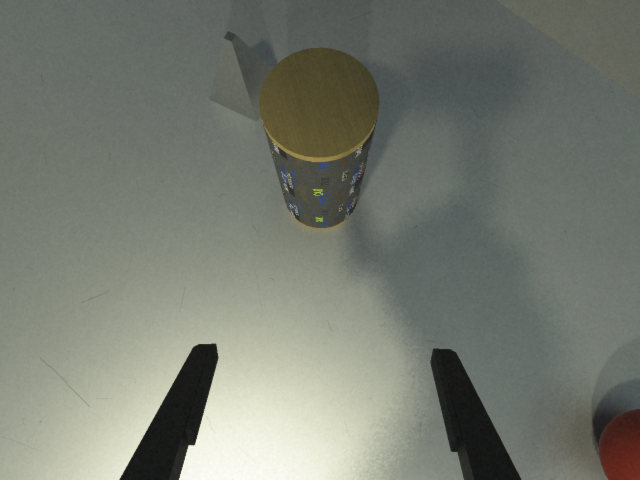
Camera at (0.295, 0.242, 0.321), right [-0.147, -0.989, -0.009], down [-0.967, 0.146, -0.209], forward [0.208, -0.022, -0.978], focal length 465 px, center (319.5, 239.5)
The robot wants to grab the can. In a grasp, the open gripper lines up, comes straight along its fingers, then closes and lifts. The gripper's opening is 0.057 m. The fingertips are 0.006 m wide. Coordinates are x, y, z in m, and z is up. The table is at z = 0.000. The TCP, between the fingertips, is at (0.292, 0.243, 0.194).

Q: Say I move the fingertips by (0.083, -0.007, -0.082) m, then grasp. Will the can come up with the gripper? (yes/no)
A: no
